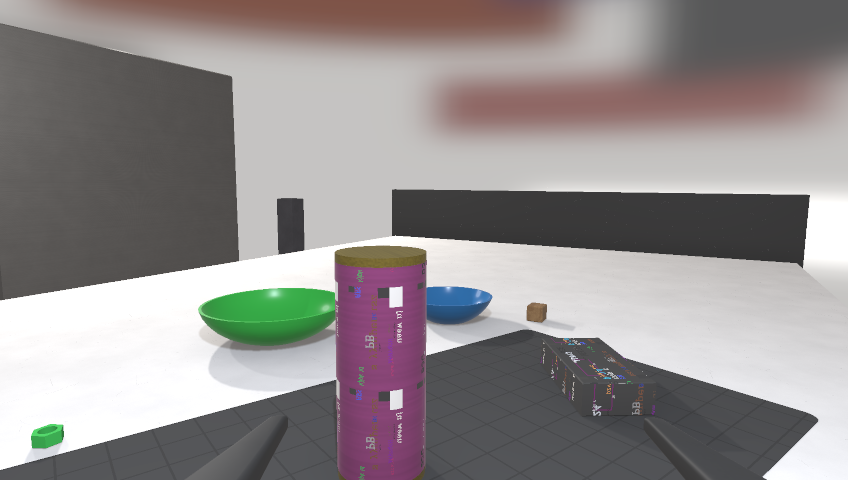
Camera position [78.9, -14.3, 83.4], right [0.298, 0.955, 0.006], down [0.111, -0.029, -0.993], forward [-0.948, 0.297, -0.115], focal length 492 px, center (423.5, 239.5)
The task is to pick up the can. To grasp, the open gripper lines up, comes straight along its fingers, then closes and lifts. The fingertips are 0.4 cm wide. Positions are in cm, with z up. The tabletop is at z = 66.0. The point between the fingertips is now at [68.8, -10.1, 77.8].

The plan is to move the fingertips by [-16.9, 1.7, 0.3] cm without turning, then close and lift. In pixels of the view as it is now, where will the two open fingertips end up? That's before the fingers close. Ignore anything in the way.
[308, 275] and [454, 275]

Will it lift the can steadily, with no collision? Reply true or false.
true

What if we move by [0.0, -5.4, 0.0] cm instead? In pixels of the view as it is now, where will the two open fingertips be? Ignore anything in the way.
[9, 459] and [422, 461]

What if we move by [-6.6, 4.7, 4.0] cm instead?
[408, 225] and [627, 226]
